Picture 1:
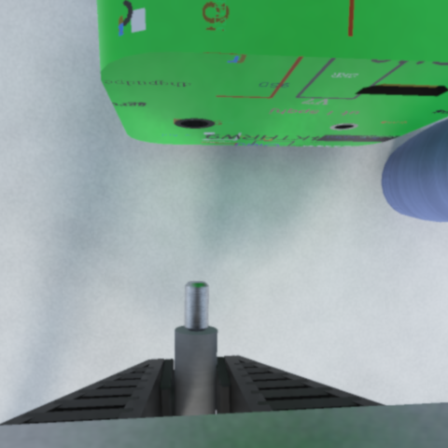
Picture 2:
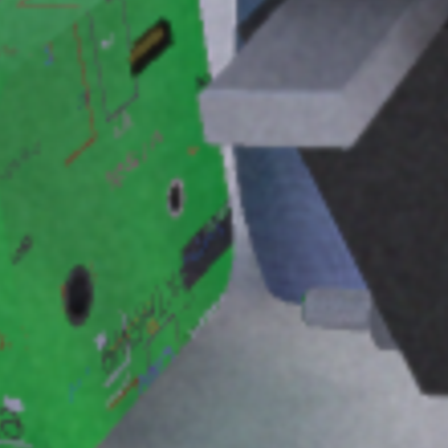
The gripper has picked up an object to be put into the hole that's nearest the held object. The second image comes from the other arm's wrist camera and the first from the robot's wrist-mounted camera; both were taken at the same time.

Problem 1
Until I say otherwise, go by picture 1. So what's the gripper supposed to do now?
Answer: It's lined up and straight, so slide it straight in.
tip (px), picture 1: (197, 281)
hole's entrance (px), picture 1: (194, 123)
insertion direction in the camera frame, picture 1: [-0.01, -0.98, -0.18]
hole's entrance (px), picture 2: (78, 295)
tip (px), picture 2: (306, 306)
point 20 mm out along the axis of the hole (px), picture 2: (212, 303)
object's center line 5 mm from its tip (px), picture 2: (341, 309)
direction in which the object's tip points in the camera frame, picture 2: [-0.93, -0.05, 0.37]
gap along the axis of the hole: 33 mm
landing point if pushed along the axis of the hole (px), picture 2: (78, 294)
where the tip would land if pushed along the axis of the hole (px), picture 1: (194, 123)
